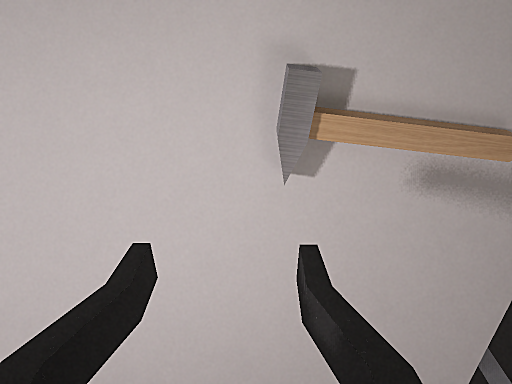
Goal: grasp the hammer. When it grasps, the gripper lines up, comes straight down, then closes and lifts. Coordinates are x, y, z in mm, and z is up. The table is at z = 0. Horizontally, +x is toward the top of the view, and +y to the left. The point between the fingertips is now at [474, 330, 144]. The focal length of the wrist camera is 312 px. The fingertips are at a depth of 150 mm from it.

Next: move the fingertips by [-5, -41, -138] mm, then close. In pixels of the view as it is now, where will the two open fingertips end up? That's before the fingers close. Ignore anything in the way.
[249, 154] and [328, 155]

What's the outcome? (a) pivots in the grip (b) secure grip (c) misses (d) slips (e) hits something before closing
b
